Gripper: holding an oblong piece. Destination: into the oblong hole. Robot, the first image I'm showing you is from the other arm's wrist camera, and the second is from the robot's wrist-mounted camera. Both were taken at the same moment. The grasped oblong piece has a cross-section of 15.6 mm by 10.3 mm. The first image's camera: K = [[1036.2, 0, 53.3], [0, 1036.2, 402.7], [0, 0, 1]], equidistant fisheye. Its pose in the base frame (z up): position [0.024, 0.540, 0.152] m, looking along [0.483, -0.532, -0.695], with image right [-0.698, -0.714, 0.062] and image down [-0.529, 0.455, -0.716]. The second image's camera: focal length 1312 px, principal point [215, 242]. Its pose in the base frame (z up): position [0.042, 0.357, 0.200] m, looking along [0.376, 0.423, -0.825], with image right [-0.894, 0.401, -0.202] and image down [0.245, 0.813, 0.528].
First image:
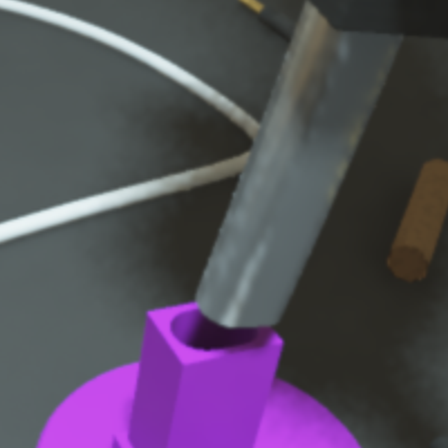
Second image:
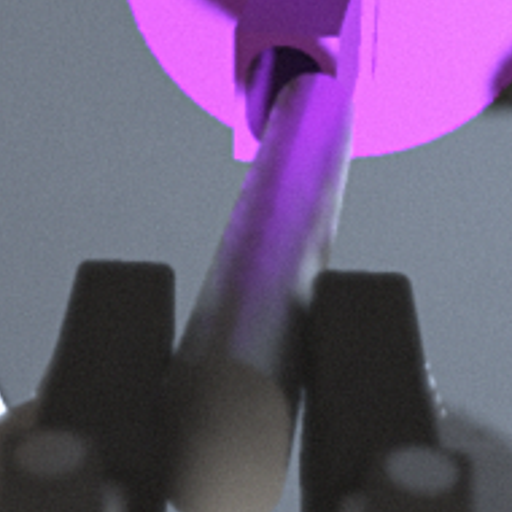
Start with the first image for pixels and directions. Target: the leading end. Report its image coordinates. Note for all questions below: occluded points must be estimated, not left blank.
[239, 306]

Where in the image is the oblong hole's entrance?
[215, 327]

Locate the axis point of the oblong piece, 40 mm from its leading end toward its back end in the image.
[326, 92]

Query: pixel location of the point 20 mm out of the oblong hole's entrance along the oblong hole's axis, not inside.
[235, 231]

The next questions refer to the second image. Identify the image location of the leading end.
[313, 131]

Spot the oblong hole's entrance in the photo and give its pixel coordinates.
[284, 100]

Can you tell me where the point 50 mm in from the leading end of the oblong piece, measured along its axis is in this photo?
[263, 300]

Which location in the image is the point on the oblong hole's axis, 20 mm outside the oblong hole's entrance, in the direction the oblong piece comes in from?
[259, 171]

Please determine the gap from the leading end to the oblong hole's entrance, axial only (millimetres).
8.7 mm

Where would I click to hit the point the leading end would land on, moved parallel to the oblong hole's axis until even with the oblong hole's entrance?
[322, 102]

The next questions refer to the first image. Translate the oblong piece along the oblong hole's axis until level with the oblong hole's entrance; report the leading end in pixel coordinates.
[230, 345]

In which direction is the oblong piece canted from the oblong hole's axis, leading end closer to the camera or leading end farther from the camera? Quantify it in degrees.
closer, 3 degrees

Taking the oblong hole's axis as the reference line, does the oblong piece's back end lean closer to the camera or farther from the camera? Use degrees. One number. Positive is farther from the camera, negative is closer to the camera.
3

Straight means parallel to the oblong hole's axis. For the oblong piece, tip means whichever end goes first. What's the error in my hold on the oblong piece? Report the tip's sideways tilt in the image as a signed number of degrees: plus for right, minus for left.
-8°

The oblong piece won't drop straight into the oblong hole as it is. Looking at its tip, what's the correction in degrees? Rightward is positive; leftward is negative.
+8°

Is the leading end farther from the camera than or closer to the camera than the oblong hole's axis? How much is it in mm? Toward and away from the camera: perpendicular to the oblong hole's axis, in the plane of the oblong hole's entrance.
closer, 4.0 mm

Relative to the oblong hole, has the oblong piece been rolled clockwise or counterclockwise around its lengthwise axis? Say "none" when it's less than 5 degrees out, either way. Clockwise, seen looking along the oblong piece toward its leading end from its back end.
none
